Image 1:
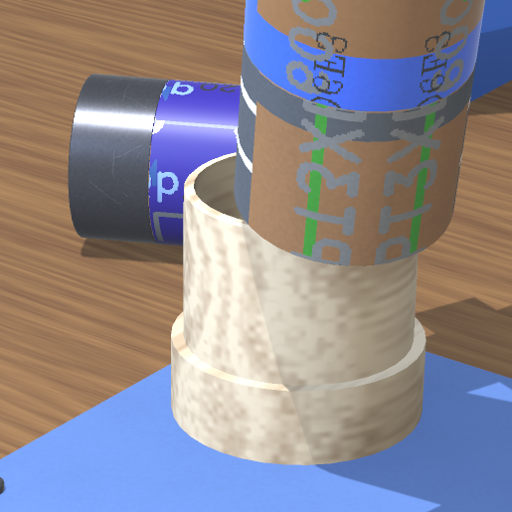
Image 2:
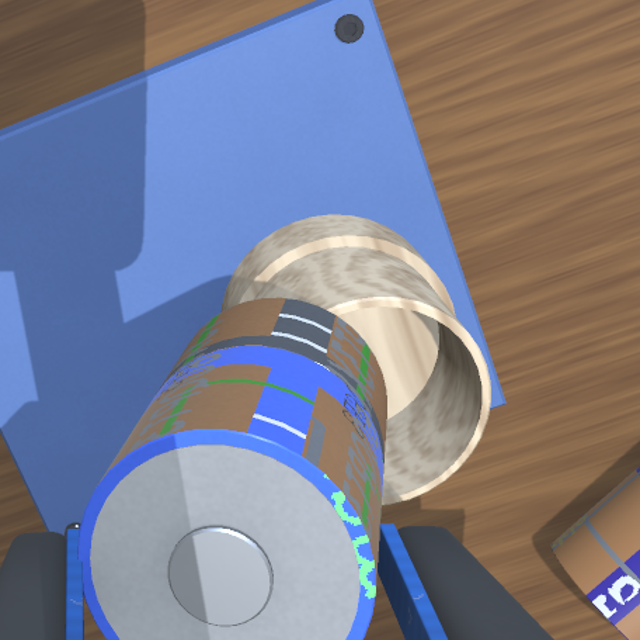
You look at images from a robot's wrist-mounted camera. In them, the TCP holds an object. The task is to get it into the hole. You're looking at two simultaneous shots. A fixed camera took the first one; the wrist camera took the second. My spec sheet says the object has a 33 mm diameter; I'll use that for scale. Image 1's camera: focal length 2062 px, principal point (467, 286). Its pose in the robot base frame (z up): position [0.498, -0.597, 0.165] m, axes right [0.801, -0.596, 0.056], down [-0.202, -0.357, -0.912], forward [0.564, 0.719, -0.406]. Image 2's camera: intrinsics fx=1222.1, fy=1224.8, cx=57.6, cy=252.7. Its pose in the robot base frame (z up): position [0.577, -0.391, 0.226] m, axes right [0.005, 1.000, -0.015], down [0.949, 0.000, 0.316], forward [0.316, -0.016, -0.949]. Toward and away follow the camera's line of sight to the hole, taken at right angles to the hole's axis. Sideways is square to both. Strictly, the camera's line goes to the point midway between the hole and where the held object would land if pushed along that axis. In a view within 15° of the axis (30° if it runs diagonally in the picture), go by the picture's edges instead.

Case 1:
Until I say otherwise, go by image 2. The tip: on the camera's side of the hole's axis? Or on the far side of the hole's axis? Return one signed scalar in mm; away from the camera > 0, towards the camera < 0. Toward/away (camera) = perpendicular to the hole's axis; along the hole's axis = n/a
-10
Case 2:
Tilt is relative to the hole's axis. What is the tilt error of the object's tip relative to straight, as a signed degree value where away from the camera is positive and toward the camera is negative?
+12°
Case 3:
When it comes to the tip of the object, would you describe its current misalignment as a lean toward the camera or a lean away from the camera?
Away
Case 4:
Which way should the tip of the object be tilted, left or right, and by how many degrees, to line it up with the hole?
Left, 11 degrees
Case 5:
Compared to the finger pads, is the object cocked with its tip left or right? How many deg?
Right, 15 degrees
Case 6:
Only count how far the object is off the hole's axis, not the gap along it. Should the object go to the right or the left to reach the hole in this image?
The right
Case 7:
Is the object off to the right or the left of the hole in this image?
The left
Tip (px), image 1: (344, 197)
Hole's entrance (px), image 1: (303, 186)
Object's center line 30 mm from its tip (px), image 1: (362, 29)
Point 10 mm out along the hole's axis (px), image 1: (304, 126)
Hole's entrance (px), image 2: (375, 405)
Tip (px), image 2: (278, 399)
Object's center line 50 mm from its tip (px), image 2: (234, 531)
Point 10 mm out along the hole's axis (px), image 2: (390, 434)
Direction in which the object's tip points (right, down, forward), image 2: [0.27, -0.20, 0.94]
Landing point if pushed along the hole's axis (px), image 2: (274, 387)
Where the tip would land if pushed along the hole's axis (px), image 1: (343, 225)
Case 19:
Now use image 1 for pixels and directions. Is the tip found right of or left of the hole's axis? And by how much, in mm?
Right, 6 mm
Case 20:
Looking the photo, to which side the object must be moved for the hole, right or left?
Left
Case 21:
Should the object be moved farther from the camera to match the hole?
Yes
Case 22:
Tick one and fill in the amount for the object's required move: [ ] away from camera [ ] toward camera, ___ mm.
Away from camera, 15 mm
